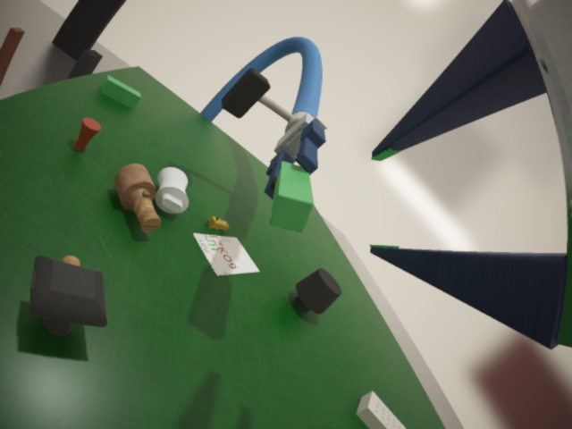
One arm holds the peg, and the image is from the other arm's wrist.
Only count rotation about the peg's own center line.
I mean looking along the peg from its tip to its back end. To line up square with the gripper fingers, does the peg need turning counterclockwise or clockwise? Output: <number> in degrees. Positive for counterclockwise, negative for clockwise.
-28
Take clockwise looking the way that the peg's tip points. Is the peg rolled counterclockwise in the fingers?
No
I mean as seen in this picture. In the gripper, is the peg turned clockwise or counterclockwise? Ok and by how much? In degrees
Counterclockwise, 28 degrees
